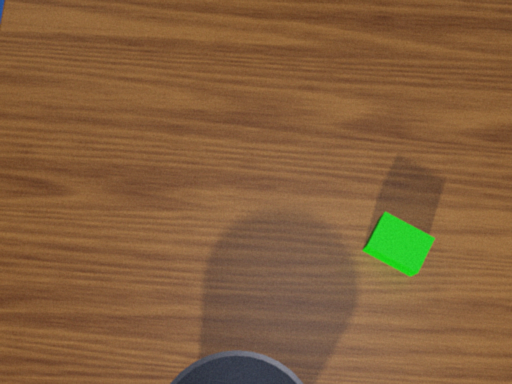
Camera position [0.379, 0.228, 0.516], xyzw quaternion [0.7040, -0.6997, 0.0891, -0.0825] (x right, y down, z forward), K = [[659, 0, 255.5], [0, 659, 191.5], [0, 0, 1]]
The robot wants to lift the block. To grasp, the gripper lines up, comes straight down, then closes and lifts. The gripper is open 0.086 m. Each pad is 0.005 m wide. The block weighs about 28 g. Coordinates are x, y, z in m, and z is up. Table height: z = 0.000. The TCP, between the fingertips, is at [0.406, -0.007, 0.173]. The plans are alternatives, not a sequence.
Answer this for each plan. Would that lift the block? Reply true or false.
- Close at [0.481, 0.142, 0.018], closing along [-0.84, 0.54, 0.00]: false
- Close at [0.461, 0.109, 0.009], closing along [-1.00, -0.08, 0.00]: true
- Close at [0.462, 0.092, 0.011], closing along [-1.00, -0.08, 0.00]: false
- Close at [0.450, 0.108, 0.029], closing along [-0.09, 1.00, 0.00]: false
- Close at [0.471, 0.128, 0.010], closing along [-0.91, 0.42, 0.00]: true
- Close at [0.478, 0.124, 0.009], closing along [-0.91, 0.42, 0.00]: true
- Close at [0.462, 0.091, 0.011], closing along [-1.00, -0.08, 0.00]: false
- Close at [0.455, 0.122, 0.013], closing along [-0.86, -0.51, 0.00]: false
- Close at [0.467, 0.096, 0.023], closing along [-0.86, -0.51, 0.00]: false
